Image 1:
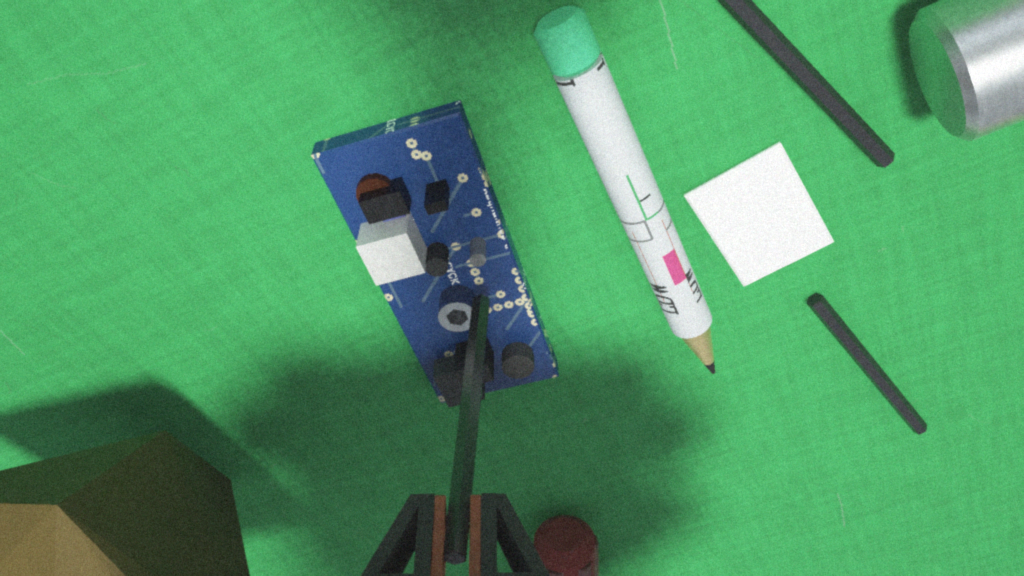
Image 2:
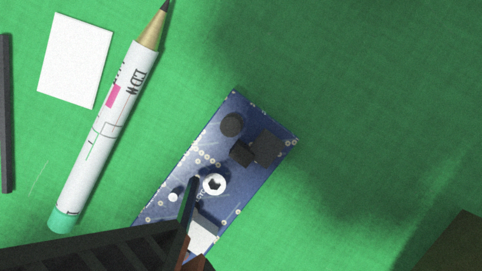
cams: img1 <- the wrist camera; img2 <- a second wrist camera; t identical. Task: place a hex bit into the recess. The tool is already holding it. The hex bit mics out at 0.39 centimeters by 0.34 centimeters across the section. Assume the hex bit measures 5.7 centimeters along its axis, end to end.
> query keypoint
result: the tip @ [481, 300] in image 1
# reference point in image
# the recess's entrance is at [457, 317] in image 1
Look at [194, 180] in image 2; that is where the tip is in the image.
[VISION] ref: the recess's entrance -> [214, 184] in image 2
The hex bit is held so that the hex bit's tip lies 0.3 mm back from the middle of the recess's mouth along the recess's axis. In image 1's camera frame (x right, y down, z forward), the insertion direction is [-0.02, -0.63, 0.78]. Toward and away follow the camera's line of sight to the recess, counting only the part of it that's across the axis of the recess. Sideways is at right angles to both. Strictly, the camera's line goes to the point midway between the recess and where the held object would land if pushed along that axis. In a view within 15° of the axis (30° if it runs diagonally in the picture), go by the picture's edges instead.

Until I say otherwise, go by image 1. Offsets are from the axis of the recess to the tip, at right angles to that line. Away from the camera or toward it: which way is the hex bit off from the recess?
toward

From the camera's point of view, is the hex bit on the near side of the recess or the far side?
The near side.

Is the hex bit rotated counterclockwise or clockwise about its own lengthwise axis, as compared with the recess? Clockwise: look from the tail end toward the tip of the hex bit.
clockwise

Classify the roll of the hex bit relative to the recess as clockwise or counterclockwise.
clockwise

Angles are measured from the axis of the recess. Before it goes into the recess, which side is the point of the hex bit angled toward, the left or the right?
It's angled toward the right.

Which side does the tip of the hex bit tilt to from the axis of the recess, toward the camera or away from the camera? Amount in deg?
toward, 1.3°
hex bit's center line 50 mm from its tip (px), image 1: [458, 516]
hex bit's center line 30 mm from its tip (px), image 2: [183, 221]
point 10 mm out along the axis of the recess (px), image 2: [211, 194]
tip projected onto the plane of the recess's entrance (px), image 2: [194, 180]
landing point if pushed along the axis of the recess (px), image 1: [481, 299]

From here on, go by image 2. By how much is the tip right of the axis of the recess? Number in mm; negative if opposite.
-7

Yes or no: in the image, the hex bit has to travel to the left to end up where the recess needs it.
No
